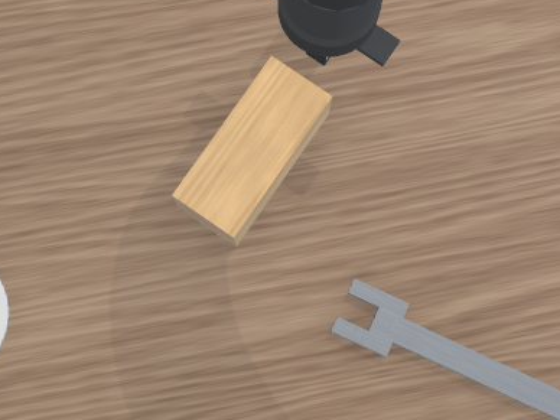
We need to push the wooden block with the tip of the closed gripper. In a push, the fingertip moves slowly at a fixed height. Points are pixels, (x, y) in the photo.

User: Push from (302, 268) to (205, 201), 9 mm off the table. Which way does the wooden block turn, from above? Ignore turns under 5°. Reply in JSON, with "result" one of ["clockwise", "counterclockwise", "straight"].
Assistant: {"result": "clockwise"}

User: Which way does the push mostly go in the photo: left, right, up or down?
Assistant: left
